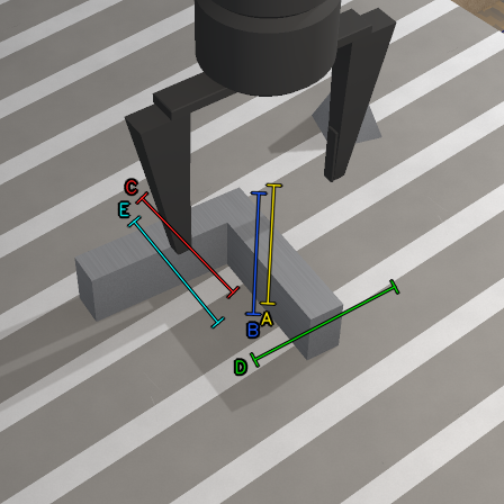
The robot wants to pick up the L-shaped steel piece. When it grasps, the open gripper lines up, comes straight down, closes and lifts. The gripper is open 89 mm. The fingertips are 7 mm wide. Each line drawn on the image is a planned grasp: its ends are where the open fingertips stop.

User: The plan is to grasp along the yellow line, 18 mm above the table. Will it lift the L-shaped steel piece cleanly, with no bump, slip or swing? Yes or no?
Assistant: No
